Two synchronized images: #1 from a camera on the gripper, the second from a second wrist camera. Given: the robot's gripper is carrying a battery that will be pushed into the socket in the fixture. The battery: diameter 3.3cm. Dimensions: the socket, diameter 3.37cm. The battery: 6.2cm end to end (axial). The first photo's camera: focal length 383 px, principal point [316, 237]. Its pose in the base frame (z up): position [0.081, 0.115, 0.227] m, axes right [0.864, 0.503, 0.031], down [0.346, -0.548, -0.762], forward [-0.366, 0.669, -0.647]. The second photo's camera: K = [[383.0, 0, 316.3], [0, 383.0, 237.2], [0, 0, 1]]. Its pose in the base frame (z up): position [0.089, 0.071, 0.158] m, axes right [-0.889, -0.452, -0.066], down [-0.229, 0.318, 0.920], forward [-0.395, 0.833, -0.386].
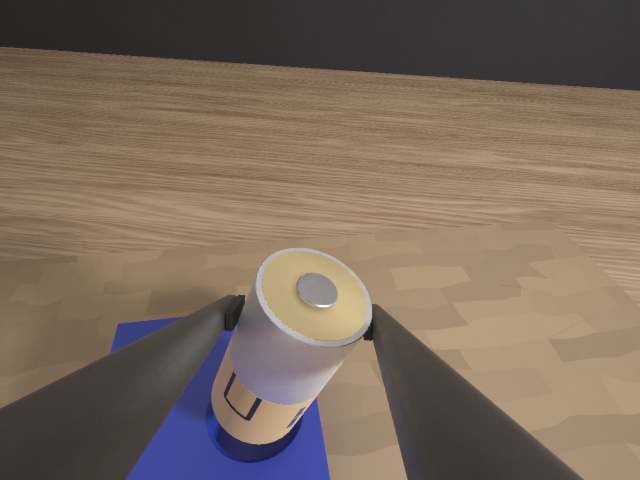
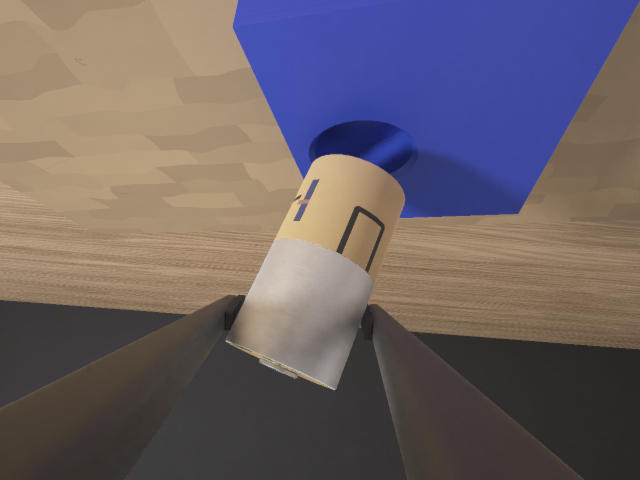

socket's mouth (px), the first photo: [255, 409]
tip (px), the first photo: [257, 396]
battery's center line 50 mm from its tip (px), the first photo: [302, 315]
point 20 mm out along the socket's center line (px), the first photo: [251, 383]
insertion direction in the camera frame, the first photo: [-0.03, 0.76, 0.65]
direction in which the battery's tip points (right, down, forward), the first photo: [-0.35, 0.71, 0.61]
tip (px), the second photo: [356, 186]
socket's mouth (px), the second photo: [362, 156]
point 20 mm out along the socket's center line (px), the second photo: [361, 208]
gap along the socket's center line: 12.3 mm
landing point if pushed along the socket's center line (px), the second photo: [357, 155]
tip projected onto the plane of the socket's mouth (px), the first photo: [259, 411]
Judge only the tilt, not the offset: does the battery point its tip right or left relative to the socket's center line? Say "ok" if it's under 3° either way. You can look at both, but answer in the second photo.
right
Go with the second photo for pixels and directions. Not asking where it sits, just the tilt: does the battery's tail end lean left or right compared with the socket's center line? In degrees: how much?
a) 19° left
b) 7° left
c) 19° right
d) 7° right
a
